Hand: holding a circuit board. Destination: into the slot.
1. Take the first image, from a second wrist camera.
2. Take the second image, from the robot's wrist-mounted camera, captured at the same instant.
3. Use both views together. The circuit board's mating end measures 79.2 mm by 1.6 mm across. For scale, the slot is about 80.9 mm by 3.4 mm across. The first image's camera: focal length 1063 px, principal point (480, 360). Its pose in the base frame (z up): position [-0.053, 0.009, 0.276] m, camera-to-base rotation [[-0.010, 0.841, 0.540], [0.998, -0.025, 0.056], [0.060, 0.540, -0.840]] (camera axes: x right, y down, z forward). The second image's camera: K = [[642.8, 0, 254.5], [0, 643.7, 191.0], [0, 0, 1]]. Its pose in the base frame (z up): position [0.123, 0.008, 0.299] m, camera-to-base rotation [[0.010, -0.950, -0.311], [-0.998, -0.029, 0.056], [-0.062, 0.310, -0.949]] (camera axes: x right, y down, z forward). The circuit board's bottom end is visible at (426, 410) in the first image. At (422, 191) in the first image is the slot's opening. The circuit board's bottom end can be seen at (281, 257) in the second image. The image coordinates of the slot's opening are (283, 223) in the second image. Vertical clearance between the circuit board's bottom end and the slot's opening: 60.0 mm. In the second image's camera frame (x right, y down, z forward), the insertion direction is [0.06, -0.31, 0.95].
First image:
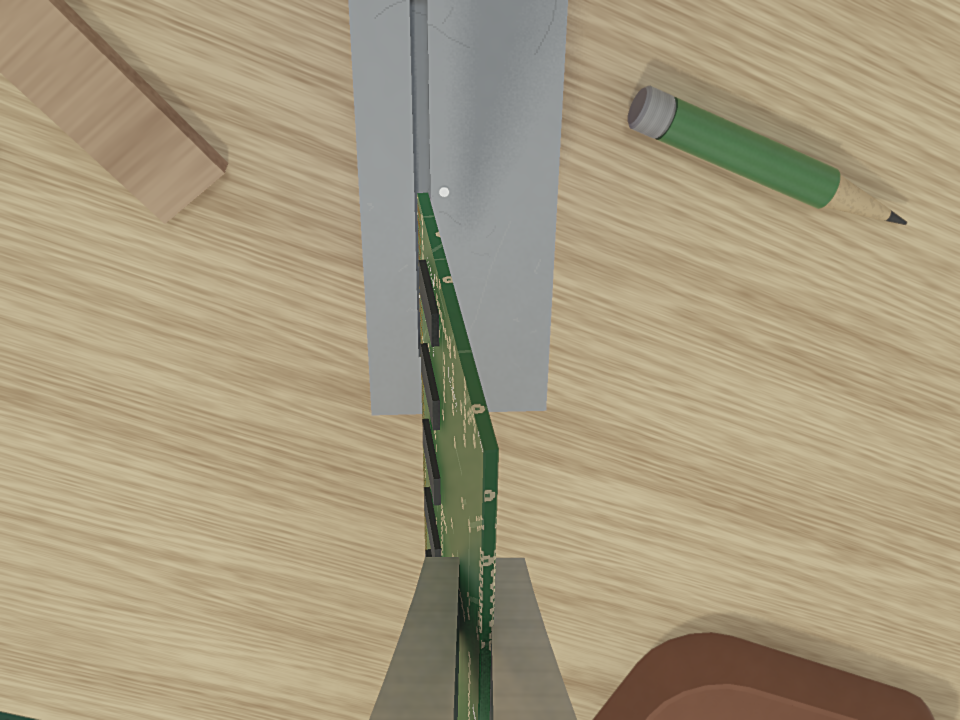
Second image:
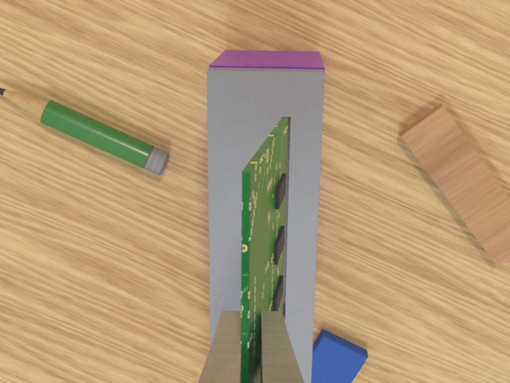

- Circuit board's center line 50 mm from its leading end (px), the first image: (473, 647)
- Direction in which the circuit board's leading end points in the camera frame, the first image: [-0.16, -0.56, 0.81]
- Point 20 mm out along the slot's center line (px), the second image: (282, 244)
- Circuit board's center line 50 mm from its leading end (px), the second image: (251, 346)
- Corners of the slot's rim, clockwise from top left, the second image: (281, 117), (290, 117), (285, 319), (276, 318)
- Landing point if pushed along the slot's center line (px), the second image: (285, 191)
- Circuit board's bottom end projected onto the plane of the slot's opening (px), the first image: (421, 246)
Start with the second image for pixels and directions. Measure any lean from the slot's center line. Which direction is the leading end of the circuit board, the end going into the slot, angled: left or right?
right
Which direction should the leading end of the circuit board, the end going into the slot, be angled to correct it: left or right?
left
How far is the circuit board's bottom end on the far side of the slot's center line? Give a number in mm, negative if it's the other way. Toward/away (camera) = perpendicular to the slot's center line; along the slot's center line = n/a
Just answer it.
-12.6
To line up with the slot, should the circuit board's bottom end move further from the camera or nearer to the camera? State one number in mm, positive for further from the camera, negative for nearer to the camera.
12.6
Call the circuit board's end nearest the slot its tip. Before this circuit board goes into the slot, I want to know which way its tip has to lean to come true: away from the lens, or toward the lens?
Toward the lens
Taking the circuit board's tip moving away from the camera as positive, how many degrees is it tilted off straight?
2°
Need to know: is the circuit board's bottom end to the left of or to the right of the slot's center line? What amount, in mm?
Right, 0.1 mm
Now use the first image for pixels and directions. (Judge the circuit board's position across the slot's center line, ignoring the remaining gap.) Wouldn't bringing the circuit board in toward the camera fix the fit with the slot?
Yes
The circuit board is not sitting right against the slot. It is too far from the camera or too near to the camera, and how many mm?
Too far from the camera, by 12.6 mm.
